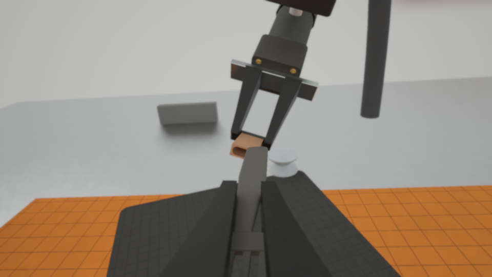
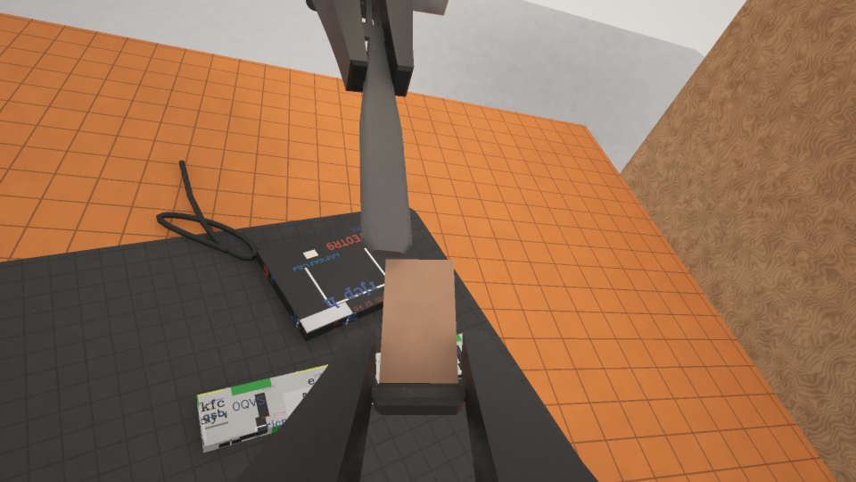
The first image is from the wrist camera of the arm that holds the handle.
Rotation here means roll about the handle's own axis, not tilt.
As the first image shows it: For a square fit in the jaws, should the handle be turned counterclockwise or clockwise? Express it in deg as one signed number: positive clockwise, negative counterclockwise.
4

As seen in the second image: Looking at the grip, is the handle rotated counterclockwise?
no
